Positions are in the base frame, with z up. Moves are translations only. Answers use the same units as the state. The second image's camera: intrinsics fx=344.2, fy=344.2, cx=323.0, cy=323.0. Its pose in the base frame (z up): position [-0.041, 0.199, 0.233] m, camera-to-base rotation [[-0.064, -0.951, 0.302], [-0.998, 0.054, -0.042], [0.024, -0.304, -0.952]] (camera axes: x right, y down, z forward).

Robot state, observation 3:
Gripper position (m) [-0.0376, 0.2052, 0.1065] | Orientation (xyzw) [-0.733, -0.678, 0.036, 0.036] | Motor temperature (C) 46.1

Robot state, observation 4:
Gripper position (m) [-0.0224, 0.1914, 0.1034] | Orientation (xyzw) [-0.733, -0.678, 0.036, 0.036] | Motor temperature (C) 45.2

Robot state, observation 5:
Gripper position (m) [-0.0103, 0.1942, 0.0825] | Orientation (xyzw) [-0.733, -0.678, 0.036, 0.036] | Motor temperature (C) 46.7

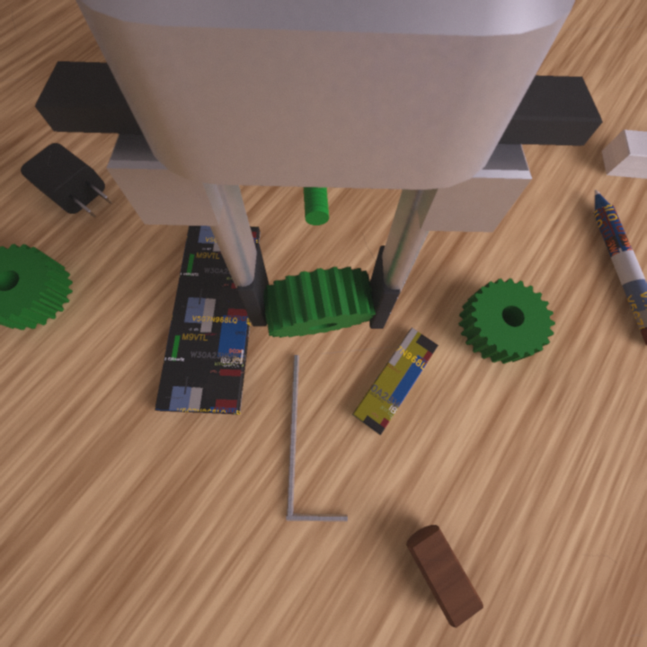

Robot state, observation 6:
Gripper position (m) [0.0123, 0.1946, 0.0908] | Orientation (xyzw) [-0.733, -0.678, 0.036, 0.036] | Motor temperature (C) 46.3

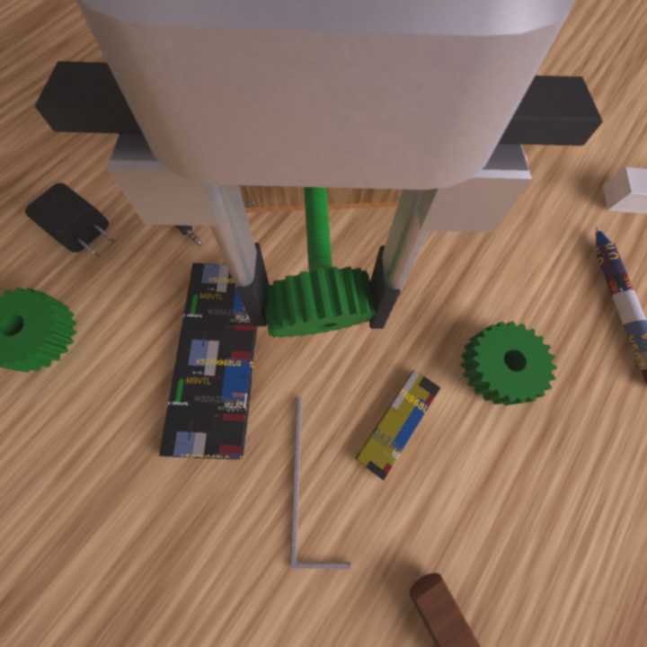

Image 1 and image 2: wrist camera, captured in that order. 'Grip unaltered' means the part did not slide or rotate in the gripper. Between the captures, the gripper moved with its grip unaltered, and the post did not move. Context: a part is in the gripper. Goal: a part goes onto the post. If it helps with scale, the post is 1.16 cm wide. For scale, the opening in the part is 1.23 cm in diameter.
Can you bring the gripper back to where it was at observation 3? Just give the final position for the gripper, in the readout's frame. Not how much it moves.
[-0.0376, 0.2052, 0.1065]

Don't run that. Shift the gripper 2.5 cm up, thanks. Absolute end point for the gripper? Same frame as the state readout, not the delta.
[0.0123, 0.1946, 0.1158]

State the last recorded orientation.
[-0.733, -0.678, 0.036, 0.036]
